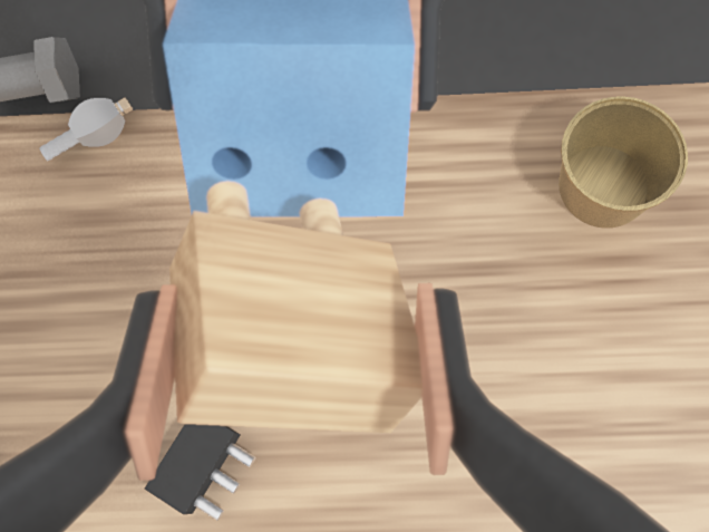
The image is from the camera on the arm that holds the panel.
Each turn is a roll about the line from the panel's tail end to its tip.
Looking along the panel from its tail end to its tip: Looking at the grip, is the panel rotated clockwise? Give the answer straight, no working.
Yes

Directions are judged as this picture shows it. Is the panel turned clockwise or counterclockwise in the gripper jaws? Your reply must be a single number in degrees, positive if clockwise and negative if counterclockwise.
24

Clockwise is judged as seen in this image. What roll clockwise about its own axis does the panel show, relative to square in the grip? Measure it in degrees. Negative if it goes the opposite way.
24
